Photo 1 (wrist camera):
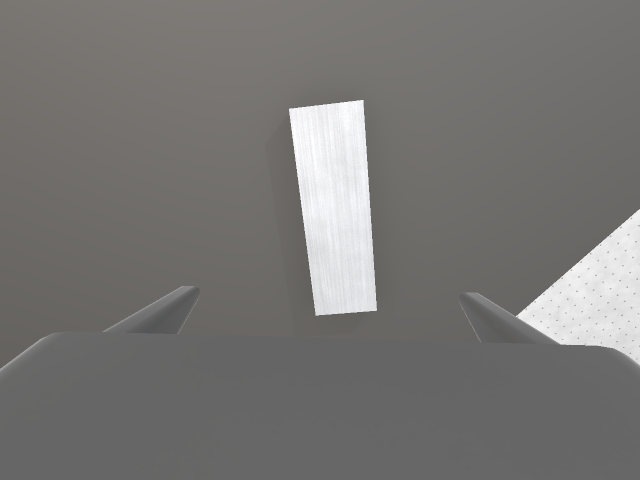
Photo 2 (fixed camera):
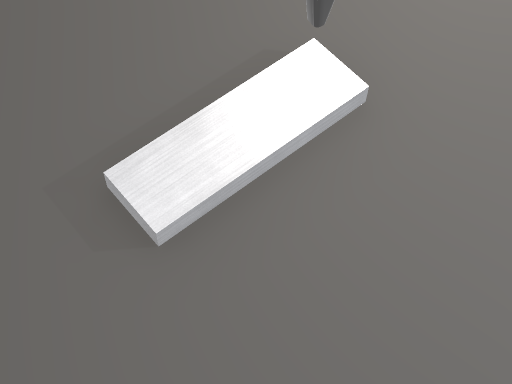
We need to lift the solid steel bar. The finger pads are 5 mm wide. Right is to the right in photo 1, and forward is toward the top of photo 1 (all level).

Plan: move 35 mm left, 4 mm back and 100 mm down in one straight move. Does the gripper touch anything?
No

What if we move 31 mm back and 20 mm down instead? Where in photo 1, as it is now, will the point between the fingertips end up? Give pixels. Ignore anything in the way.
(328, 335)

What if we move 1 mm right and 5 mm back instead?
(330, 307)

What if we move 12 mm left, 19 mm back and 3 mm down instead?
(295, 335)

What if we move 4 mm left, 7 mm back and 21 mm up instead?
(315, 349)
